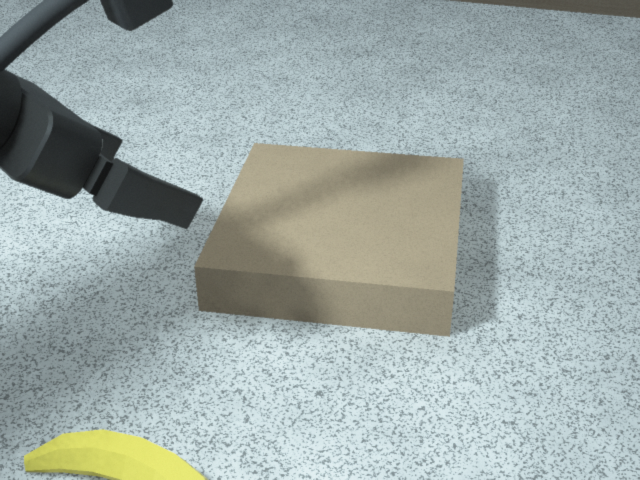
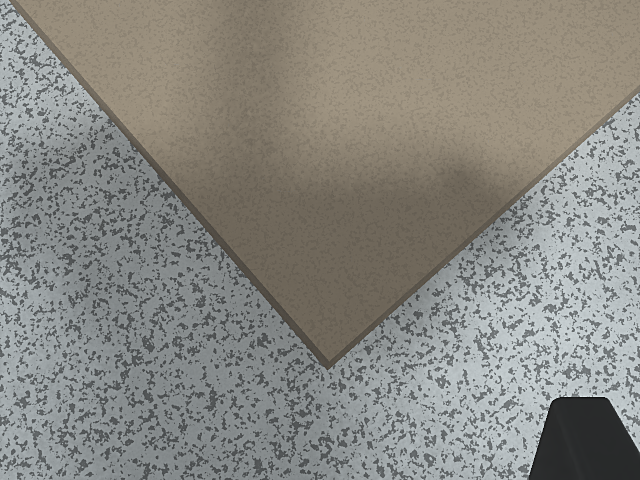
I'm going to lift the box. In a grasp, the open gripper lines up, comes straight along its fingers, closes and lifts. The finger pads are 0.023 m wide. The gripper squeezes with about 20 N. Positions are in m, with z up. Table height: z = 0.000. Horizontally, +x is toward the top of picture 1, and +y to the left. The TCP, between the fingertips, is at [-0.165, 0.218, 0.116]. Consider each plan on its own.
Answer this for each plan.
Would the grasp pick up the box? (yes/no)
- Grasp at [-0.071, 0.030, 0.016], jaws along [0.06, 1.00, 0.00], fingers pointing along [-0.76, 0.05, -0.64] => no
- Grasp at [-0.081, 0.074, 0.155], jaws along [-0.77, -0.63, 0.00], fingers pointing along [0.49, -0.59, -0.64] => no
